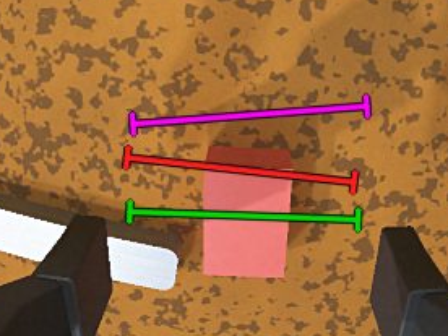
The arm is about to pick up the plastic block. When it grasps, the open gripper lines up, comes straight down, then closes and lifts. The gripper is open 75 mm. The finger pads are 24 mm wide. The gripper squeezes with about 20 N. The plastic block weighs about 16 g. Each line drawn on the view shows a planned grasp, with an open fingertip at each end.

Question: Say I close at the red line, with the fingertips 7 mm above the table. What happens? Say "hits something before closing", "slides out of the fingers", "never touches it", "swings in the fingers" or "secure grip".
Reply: secure grip
